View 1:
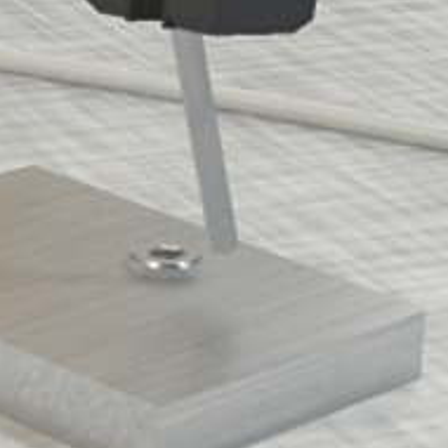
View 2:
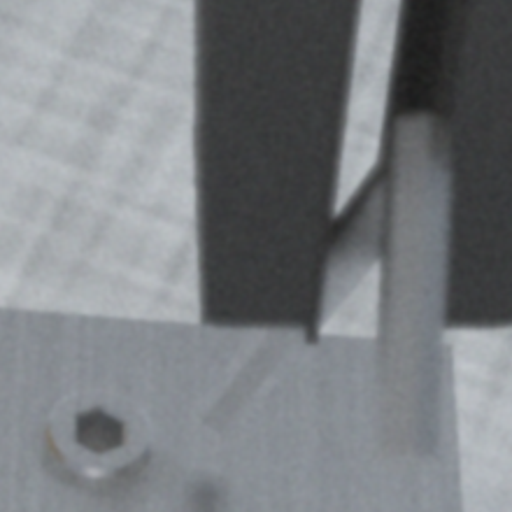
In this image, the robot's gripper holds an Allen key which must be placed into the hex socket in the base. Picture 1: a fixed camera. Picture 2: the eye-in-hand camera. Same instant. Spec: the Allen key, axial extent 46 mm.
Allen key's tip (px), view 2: (221, 412)
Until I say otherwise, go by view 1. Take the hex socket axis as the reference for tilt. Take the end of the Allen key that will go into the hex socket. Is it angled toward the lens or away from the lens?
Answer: Away from the lens
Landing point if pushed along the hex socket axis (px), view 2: (215, 439)
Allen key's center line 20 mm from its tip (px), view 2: (293, 320)
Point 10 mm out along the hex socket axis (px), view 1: (170, 164)
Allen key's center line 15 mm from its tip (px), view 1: (204, 134)
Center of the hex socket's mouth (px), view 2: (100, 429)
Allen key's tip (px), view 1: (224, 246)
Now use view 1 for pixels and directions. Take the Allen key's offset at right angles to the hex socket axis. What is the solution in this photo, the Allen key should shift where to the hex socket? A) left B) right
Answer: A
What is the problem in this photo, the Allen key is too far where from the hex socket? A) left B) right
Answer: B
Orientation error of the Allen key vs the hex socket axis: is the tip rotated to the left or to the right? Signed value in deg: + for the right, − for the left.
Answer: 10
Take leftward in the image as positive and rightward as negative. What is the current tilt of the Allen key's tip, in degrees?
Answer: -10°
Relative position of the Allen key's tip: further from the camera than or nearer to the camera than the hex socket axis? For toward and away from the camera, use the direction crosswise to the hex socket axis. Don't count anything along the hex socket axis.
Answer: Nearer
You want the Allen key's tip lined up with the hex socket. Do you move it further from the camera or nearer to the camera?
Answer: Further
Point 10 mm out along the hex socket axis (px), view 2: (113, 338)
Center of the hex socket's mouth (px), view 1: (166, 252)
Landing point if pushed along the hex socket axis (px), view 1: (222, 273)
